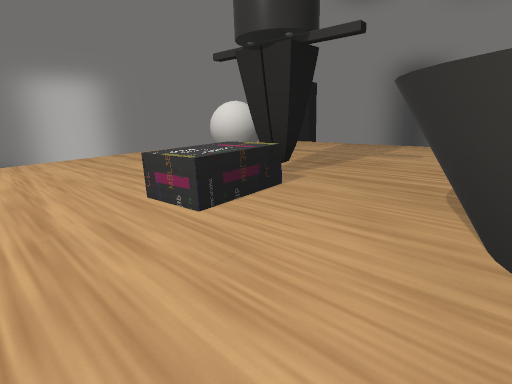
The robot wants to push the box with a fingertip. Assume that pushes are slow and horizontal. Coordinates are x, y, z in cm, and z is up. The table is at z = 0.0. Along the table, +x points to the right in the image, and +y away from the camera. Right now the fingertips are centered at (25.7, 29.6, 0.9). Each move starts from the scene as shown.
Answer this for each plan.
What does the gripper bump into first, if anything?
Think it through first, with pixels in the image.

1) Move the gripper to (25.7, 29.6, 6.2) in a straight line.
Path of the gripper's tip: (278, 162) to (277, 92)
Height above the table: 0.9 cm to 6.2 cm
Nothing is in the way.
Answer: Nothing

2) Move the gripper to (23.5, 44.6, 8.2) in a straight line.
Path of the gripper's tip: (278, 162) to (250, 84)
Height above the table: 0.9 cm to 8.2 cm
Nothing is in the way.
Answer: Nothing

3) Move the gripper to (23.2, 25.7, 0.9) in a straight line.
Path of the gripper's tip: (278, 162) to (245, 172)
Height above the table: 0.9 cm to 0.9 cm
After 2.2 cm, a finger hits the box at (255, 142).
Answer: The box

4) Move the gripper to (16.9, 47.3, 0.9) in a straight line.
Path of the gripper's tip: (278, 162) to (205, 144)
Height above the table: 0.9 cm to 0.9 cm
After 10.5 cm, a finger hits the ball at (224, 119).
Answer: The ball

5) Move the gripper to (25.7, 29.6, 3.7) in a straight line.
Path of the gripper's tip: (278, 162) to (277, 126)
Height above the table: 0.9 cm to 3.7 cm
Nothing is in the way.
Answer: Nothing
